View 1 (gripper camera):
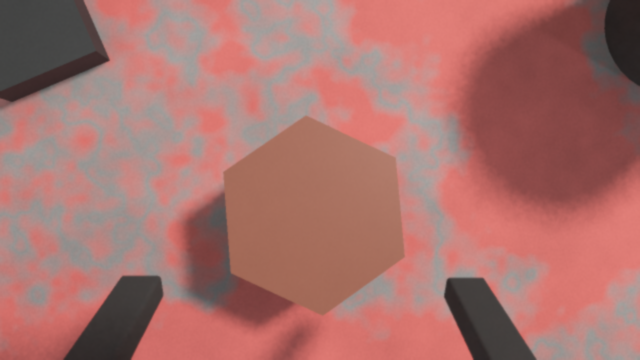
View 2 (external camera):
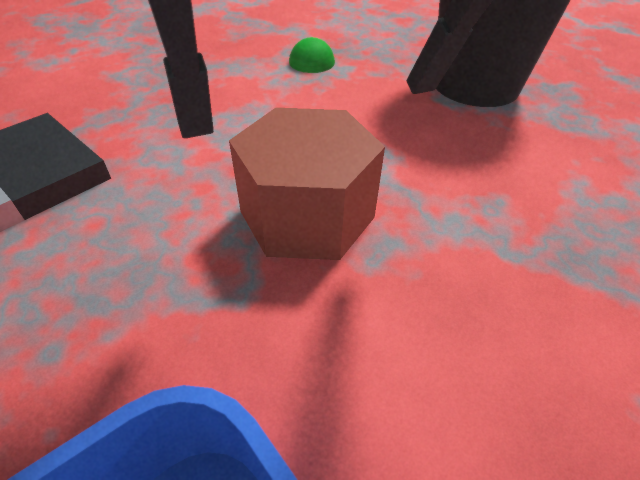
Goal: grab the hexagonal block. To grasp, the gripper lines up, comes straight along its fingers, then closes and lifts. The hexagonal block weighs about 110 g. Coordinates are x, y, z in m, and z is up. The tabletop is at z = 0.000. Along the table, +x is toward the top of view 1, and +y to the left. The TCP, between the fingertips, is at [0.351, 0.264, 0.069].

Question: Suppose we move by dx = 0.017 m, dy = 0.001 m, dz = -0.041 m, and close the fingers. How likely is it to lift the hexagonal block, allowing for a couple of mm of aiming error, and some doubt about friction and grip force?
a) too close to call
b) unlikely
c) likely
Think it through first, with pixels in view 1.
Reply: Open fingertips: [201, 212] and [403, 215]
Their height above the table: 0.028 m
Way in: clear.
The fingers overlap it by 0.016 m from their tips.
Width at the pads: 0.058 m
Once gripped, the pads press on it head-on.
Weight: about 110 g
Center of mass: [313, 212]
The pads can hold that.
Answer: c
